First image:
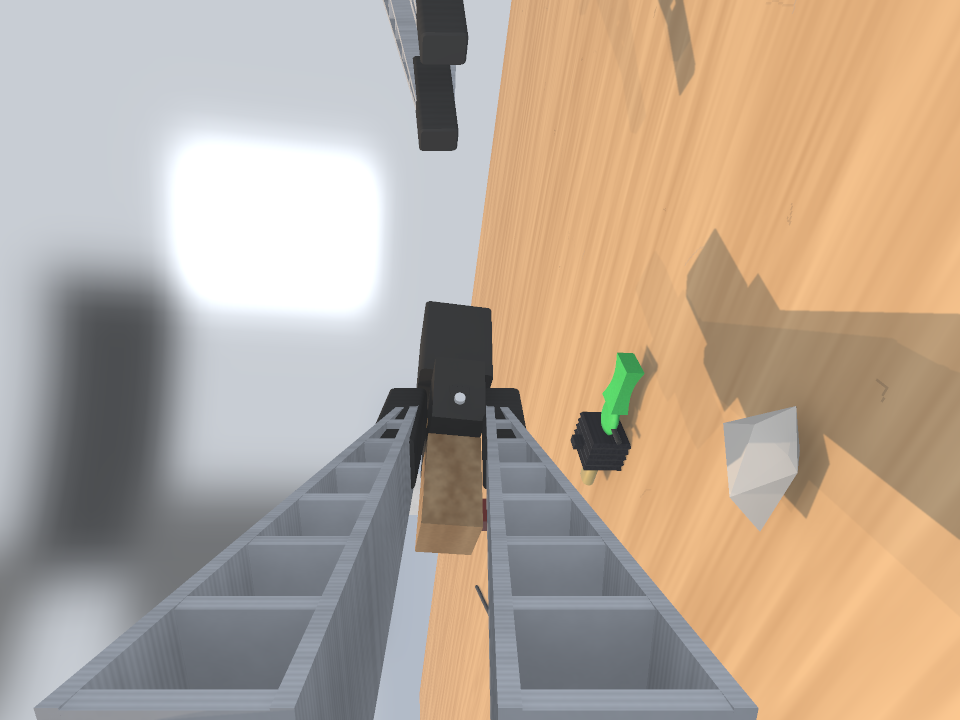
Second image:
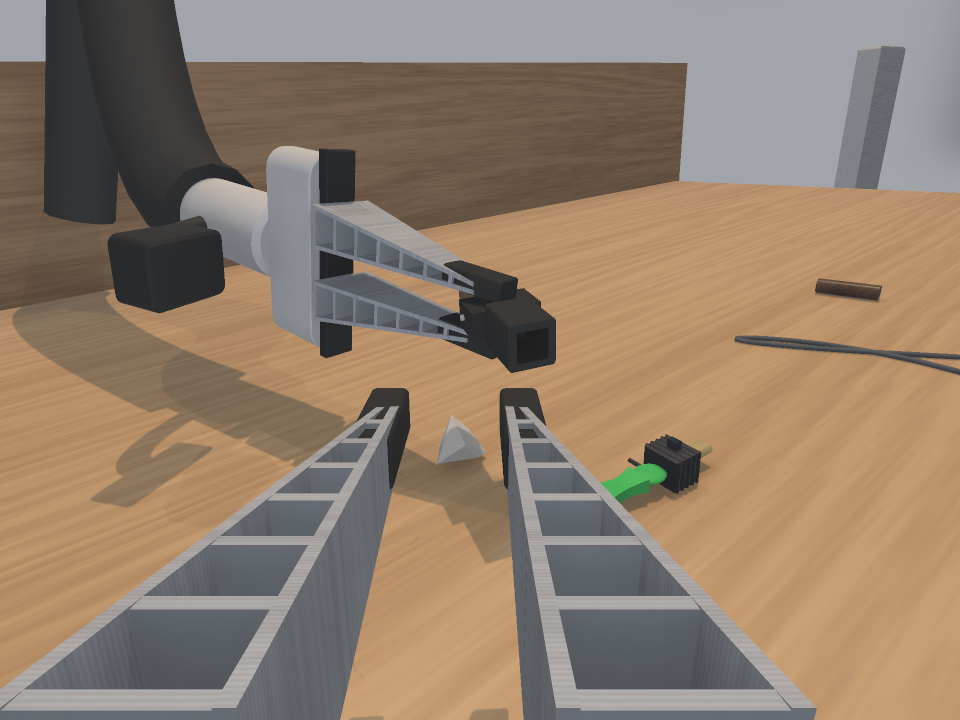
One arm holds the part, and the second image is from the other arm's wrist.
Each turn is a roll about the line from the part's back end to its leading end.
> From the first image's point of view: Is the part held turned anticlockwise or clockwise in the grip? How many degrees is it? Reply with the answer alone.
10 degrees clockwise
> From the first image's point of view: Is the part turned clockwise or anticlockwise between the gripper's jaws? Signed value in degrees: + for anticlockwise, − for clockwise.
-10
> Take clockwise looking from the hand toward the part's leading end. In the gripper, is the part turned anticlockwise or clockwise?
clockwise
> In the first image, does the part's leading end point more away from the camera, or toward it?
away
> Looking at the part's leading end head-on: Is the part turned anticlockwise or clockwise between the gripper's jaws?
anticlockwise
